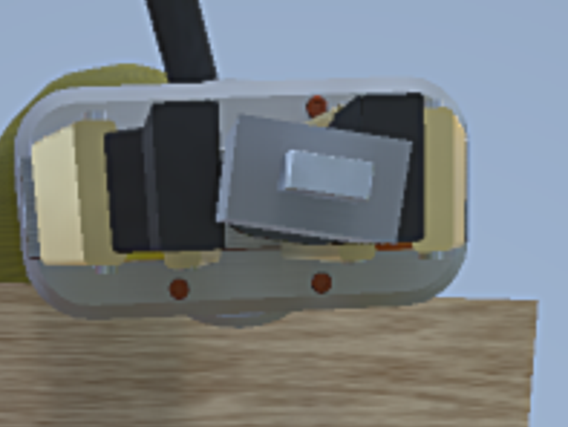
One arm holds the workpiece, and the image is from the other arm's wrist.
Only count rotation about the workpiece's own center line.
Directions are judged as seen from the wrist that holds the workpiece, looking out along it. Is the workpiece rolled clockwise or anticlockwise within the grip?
anticlockwise
